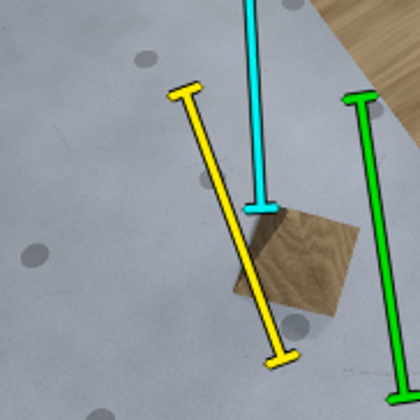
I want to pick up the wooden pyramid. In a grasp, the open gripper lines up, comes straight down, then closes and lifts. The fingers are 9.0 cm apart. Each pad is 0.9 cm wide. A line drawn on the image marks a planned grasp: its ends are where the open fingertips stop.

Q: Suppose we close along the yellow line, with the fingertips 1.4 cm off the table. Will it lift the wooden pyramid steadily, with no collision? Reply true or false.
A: false
